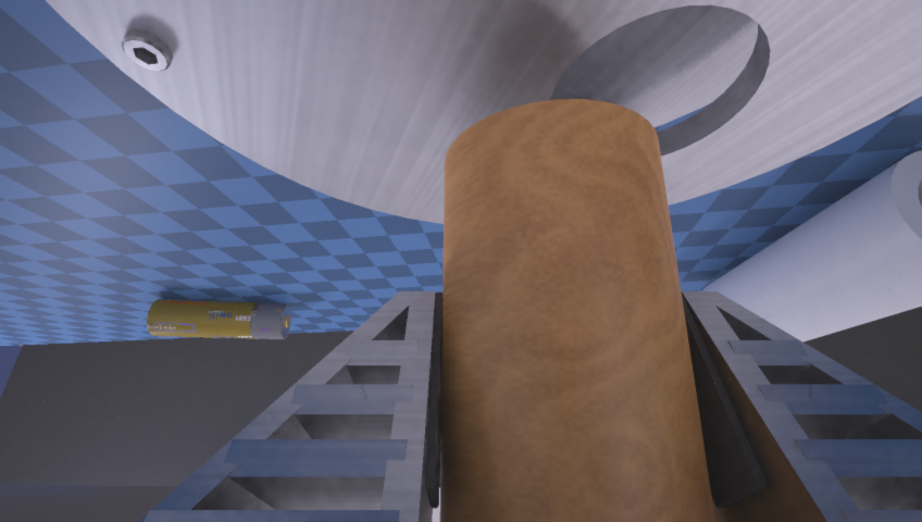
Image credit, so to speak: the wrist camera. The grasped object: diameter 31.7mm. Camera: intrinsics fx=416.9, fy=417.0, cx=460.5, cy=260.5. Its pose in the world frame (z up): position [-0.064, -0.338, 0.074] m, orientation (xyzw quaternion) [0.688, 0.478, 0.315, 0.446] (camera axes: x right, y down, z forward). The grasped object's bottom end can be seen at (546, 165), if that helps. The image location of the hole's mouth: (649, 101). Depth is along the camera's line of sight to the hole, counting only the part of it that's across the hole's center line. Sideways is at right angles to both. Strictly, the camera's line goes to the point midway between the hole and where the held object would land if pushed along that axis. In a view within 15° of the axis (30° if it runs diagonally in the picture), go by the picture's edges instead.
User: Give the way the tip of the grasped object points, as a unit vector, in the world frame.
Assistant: [-0.12, 0.05, -0.99]

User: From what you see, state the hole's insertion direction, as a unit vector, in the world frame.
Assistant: [0.00, 0.00, -1.00]

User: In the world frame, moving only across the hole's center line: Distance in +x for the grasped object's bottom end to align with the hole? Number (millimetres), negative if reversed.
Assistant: 3.2

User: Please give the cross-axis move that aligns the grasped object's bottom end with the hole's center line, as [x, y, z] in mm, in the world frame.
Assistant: [3.2, 16.7, 0.0]

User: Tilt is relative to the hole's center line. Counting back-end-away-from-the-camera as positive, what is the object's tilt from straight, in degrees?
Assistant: 7 degrees

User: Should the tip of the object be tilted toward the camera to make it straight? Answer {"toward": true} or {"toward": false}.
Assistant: {"toward": false}

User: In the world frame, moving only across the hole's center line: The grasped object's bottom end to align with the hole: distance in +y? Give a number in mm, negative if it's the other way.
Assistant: 16.7

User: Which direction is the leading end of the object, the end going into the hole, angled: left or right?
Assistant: right

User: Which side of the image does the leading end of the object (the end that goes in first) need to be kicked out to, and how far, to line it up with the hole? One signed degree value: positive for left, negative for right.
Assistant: 3°
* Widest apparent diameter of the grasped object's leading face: 215 px
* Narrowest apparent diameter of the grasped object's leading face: 104 px
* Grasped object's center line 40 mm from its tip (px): (564, 444)
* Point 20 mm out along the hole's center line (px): (676, 210)
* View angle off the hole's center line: 50 degrees
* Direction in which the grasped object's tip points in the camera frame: [0.00, -0.96, 0.28]
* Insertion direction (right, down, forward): [-0.01, -0.92, 0.40]
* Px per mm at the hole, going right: 7.1
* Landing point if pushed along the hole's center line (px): (540, 114)
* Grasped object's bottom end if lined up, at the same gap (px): (662, 153)
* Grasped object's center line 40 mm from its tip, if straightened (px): (577, 447)
